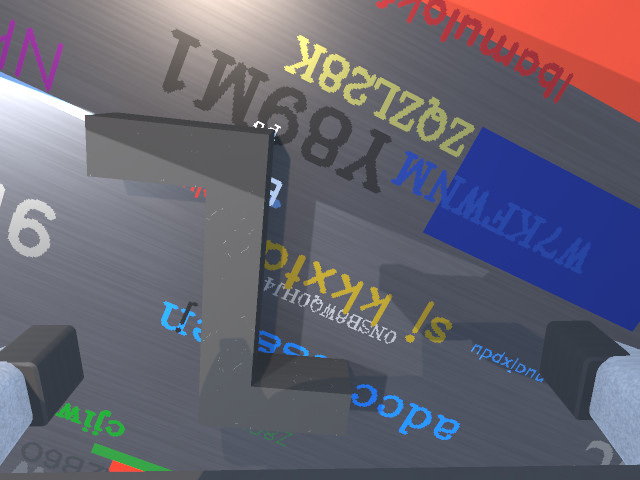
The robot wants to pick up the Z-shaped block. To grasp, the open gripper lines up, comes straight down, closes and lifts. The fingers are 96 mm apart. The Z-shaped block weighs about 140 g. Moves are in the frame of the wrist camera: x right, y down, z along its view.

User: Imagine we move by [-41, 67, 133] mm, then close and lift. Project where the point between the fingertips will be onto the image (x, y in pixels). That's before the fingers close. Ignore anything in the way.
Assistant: [233, 422]

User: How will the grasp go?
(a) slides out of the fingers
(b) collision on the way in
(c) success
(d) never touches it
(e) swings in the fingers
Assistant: b

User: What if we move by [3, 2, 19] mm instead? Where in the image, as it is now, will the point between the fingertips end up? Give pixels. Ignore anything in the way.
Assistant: [327, 338]

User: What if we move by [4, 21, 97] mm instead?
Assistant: [326, 345]
